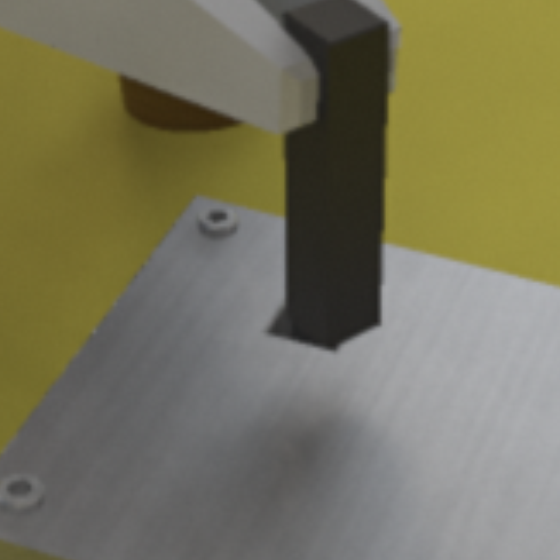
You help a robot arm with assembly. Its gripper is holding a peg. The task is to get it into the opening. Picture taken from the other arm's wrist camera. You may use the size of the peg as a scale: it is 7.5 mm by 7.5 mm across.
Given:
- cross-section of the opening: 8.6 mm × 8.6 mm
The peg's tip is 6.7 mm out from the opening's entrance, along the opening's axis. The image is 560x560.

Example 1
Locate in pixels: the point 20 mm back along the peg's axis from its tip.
(334, 175)

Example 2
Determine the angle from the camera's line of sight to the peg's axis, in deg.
50

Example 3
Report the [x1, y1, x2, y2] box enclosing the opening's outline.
[266, 289, 360, 350]

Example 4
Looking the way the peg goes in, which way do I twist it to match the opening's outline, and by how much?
Counterclockwise, 33°

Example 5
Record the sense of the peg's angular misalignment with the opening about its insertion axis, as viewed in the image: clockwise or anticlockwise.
clockwise

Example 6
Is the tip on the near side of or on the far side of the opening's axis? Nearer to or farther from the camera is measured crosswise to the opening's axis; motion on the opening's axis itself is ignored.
Near side

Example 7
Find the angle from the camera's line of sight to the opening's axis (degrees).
51

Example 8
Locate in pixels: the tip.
(333, 322)

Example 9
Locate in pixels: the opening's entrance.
(313, 319)

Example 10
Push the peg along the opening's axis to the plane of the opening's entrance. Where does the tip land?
(331, 368)

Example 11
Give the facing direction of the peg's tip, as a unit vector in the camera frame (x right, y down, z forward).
[-0.05, 0.75, 0.66]

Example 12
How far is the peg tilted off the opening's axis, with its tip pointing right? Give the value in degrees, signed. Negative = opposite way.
1

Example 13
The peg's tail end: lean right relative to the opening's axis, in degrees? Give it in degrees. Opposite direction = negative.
-1
